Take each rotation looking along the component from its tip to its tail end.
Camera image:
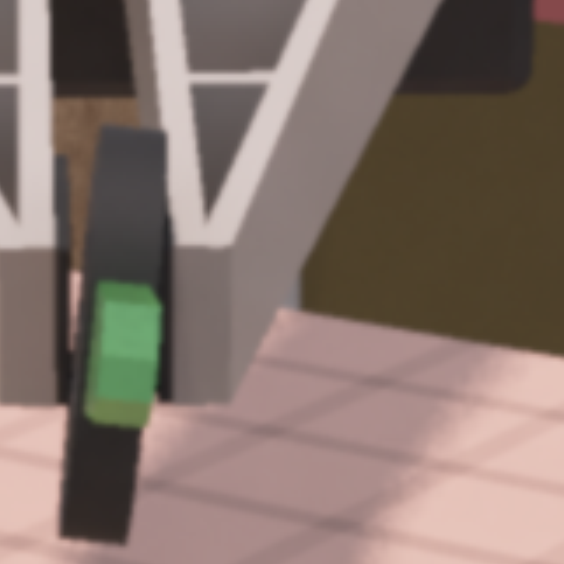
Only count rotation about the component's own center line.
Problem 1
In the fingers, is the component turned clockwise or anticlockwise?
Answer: clockwise
